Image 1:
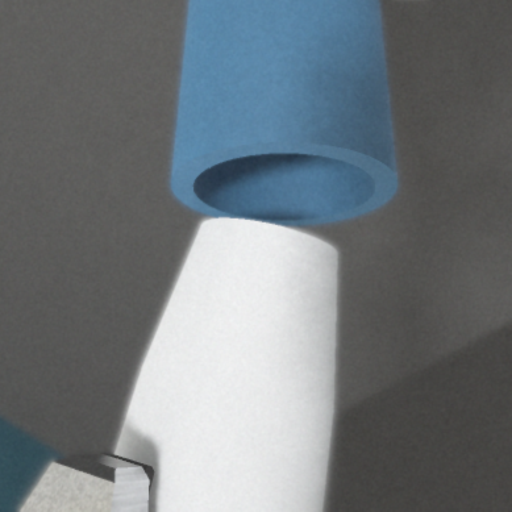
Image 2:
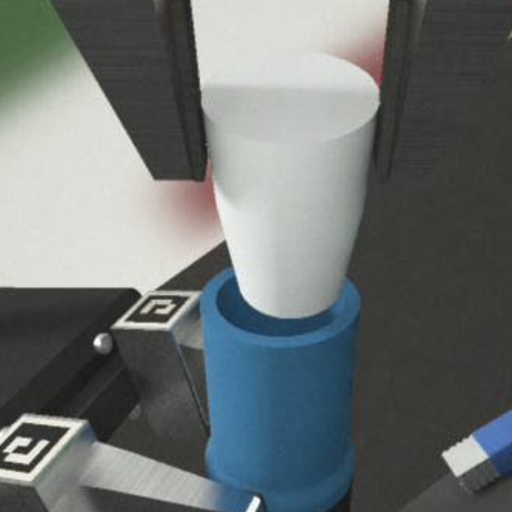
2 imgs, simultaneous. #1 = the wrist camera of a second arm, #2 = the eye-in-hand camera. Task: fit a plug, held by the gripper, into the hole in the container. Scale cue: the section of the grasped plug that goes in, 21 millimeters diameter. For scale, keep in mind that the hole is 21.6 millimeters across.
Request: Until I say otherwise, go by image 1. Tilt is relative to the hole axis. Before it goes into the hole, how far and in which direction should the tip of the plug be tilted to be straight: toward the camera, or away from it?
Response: 4° away from the camera

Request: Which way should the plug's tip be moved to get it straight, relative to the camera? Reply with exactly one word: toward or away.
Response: away

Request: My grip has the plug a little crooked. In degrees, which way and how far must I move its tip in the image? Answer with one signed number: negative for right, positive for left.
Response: 11°

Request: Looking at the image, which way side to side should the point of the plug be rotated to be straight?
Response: Left

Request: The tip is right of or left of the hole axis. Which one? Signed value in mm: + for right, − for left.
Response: -1.8

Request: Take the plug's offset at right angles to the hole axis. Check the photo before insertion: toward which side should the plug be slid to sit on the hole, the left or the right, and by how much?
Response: The right, 1.8 mm

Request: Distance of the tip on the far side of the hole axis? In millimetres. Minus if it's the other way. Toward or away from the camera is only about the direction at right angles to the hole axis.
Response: 2.6

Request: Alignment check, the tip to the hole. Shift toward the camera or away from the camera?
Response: toward
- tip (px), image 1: [269, 240]
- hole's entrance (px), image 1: [284, 191]
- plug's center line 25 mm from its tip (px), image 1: [217, 482]
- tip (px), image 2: [290, 280]
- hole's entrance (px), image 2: [280, 298]
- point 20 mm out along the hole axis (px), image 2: [280, 187]
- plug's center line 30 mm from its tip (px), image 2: [290, 109]
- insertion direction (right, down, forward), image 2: [-0.02, 0.79, 0.61]
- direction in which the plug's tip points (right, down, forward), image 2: [-0.01, 0.65, 0.76]
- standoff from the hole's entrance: 5.2 mm
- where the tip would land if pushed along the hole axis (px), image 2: [290, 307]
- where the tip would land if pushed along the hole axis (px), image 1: [269, 199]

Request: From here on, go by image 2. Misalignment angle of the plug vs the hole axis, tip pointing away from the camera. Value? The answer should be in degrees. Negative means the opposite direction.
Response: 12

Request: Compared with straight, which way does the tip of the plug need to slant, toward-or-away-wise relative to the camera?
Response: Toward the camera

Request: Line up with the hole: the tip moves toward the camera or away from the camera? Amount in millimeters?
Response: away, 2.6 mm

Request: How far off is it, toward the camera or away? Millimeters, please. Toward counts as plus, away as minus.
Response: +2.6 mm
